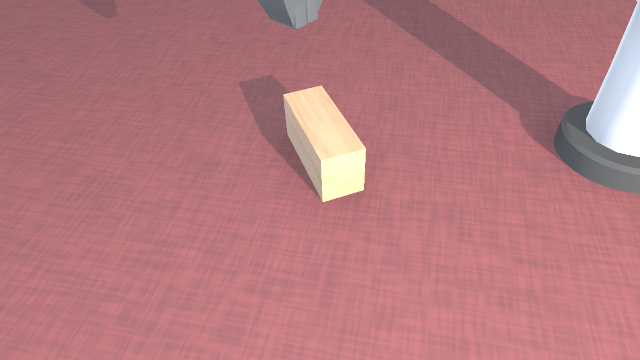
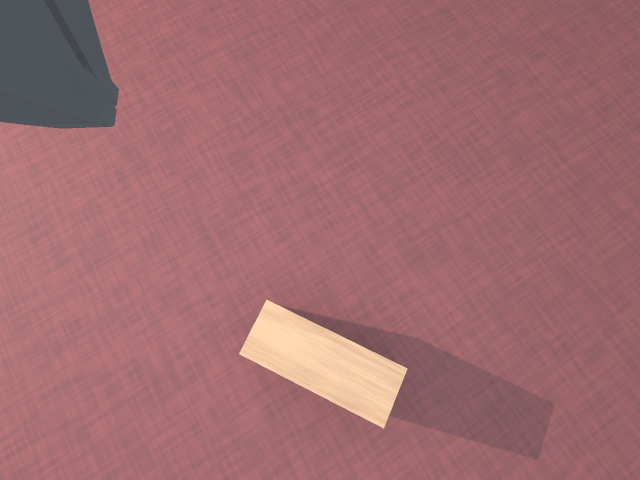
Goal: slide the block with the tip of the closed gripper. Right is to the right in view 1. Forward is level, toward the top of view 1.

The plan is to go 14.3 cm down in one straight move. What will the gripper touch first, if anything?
Nothing
